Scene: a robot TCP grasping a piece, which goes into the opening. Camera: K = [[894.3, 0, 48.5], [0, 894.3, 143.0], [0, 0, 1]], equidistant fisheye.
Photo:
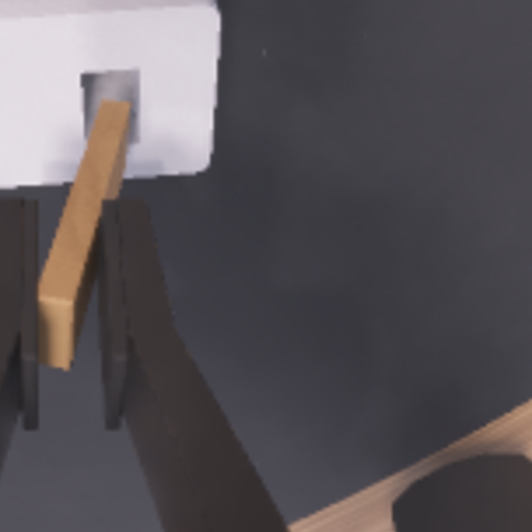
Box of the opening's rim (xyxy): [80, 68, 140, 148]
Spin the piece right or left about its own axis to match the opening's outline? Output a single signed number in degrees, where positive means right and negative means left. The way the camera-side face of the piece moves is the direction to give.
-4
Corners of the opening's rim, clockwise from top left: (80, 72), (139, 68), (140, 143), (85, 148)
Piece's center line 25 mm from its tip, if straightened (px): (126, 236)
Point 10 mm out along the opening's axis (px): (115, 146)
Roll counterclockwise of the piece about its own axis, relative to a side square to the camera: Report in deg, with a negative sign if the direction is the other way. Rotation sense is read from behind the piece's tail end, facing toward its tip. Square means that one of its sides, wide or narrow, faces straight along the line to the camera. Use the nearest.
10
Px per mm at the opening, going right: 5.1
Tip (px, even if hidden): (114, 131)
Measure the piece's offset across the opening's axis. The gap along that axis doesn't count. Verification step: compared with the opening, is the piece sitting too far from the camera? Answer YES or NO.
NO
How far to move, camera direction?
2.0 mm away from the camera.
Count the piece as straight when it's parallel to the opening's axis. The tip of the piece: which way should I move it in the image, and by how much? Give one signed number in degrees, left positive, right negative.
13°
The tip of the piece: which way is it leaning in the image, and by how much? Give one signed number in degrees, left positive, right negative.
-13°
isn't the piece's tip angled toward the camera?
no
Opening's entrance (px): (111, 109)
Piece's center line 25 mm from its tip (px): (89, 215)
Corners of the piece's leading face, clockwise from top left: (105, 100), (128, 103), (123, 162), (101, 159)
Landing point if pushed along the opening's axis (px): (111, 102)
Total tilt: 18°
